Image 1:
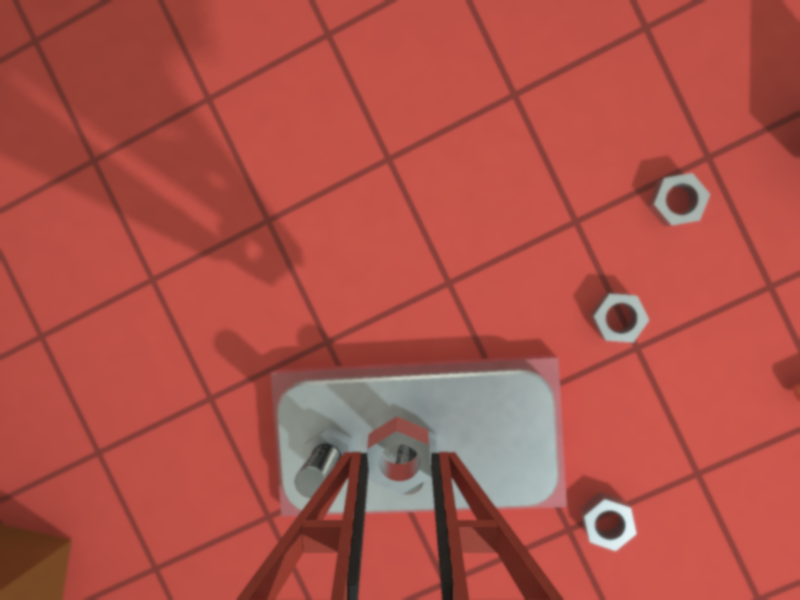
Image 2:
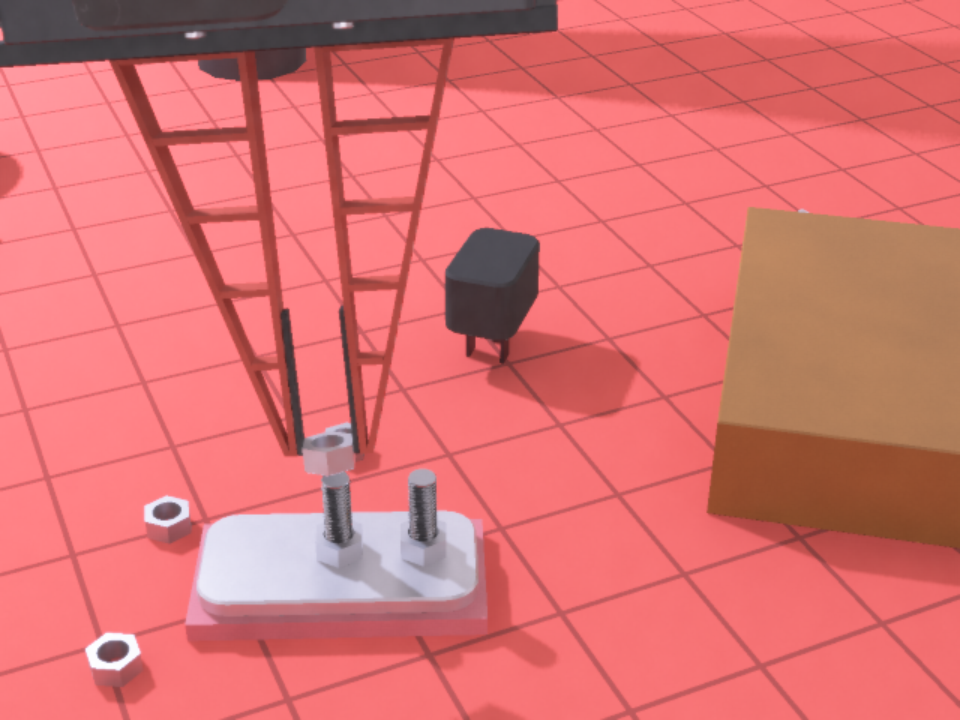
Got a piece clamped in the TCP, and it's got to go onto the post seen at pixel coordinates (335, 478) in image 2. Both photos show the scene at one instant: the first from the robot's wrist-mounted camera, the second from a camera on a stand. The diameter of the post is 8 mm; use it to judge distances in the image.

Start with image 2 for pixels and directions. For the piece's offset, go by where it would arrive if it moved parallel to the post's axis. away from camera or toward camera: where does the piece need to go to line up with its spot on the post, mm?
away from camera, 11.6 mm
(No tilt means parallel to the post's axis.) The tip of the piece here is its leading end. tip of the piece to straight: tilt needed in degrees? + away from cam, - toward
+15°
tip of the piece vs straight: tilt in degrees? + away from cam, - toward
-15°
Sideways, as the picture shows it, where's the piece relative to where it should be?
Too far left
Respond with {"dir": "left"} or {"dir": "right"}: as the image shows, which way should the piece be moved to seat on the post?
{"dir": "right"}
